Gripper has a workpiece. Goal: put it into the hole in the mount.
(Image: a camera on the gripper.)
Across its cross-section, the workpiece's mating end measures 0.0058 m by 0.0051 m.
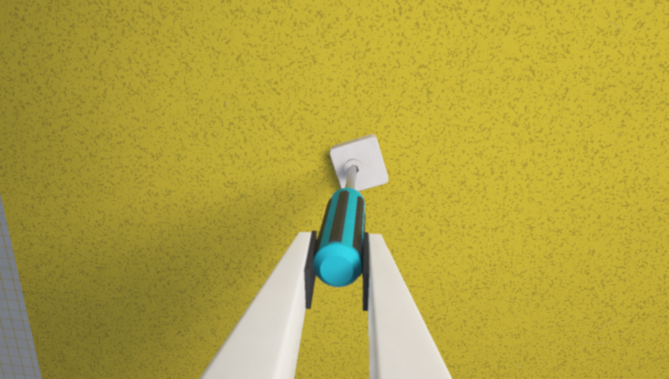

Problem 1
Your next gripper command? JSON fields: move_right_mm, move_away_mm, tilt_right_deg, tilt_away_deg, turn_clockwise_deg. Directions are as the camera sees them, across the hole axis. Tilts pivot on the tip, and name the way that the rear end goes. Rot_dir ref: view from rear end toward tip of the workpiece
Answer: {"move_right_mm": 0.5, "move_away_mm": 1.5, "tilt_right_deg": 1, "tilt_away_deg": 0, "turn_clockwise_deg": -18}
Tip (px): (352, 169)
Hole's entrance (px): (353, 169)
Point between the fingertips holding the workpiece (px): (339, 249)
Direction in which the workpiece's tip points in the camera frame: [0.09, -0.33, 0.94]
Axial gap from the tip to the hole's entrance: 3.2 mm
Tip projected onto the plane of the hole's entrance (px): (353, 167)
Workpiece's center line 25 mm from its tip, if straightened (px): (351, 181)
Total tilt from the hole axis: 1°
